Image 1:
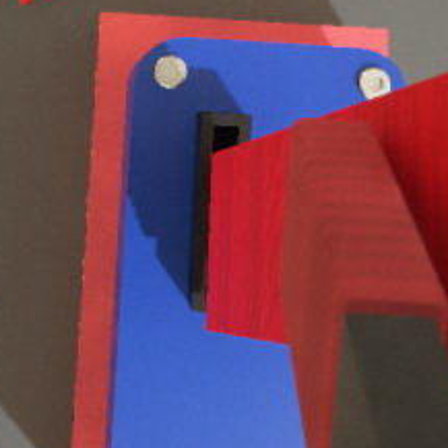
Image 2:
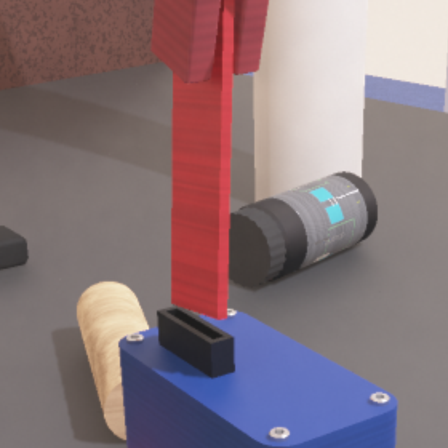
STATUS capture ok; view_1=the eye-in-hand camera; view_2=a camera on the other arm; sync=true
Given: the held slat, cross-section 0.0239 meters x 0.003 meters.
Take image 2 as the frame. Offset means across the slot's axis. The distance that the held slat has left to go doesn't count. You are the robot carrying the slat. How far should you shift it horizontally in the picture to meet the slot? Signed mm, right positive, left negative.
-1.2 mm
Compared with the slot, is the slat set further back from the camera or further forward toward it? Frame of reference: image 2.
Further forward
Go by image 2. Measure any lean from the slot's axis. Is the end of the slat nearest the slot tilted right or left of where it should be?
left
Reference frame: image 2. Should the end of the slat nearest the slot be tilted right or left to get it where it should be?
right
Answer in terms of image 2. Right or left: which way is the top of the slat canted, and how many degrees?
Right, 3 degrees
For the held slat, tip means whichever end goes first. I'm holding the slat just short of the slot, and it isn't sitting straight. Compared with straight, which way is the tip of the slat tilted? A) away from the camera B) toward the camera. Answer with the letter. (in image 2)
B
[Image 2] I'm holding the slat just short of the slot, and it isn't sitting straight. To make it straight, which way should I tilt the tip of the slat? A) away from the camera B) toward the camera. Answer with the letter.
A
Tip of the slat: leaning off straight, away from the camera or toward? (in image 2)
Toward
